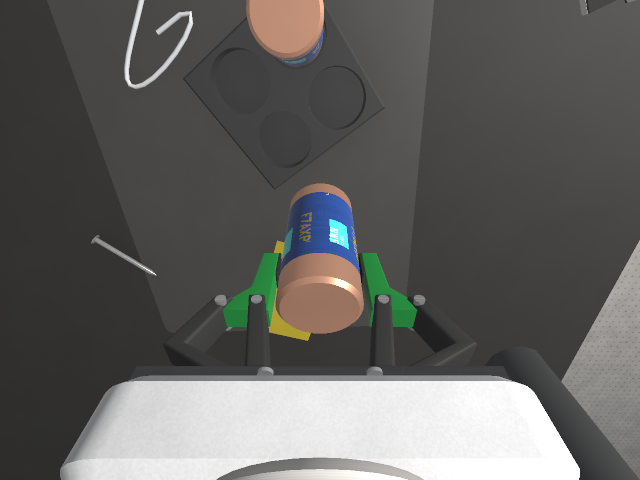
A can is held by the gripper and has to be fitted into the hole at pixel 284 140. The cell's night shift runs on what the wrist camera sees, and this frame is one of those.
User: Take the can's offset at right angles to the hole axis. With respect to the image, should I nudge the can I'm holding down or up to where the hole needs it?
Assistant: up

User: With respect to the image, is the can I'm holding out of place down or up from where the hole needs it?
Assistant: down

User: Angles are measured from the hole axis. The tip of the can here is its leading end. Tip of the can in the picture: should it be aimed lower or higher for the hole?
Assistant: lower

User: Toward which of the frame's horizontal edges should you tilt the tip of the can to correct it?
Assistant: Toward the bottom edge

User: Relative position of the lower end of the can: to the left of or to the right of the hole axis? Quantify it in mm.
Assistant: 29.9 mm right

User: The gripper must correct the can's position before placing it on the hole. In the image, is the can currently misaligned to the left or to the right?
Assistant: To the right
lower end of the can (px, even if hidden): x=320, y=209
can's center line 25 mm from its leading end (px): x=320, y=232
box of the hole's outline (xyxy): [256, 110, 311, 168]
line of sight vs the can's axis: 33.5°
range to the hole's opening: 26.4 cm
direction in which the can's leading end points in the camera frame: [0.01, -0.63, 0.77]

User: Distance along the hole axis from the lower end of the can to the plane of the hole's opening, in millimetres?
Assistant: Unclear from nearly end-on: probably 59 to 86 mm. A side view would help.
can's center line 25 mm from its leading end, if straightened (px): x=320, y=224
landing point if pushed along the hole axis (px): x=320, y=180
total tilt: 12.8°
